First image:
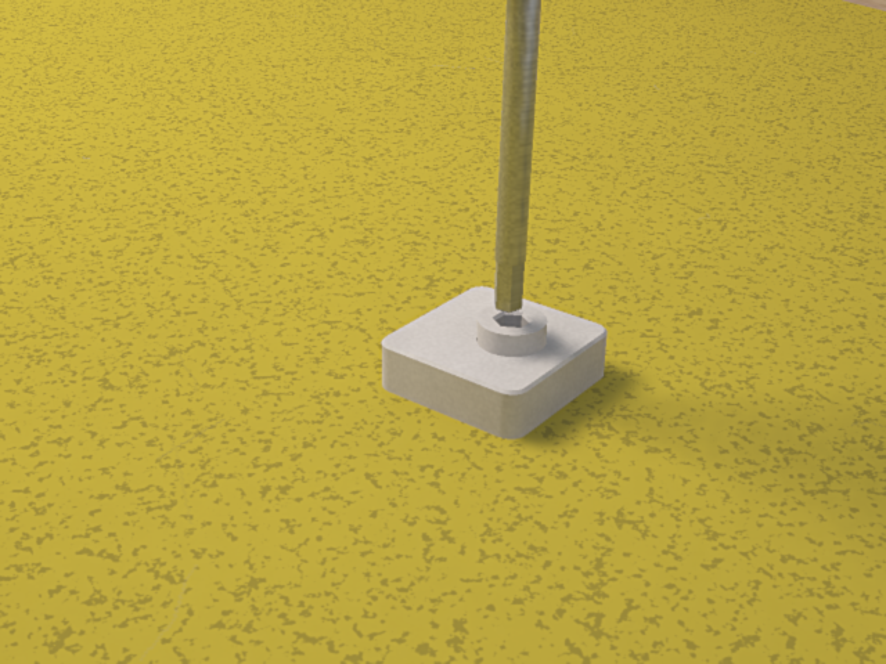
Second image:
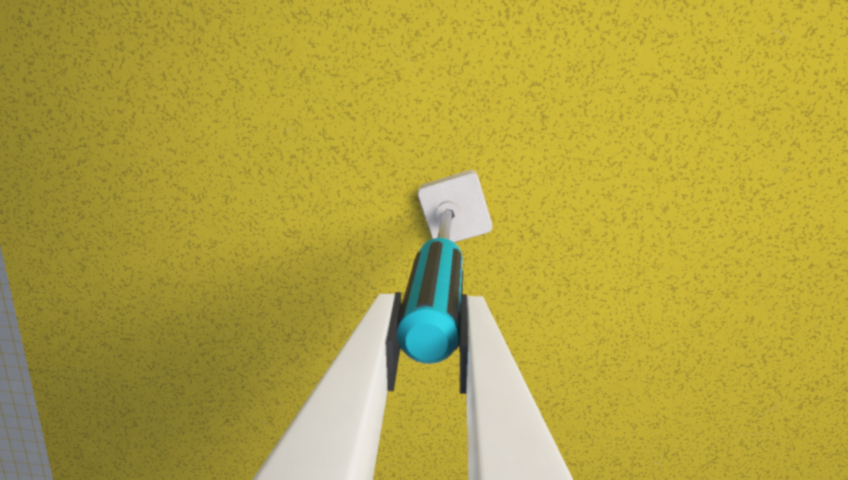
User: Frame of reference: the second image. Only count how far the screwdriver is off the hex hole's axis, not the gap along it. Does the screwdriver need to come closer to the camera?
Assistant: No.

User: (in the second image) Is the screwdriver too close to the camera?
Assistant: Yes.

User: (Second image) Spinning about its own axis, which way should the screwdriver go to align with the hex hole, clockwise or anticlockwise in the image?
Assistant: It should go anticlockwise.

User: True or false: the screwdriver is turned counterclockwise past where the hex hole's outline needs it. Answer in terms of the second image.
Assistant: False
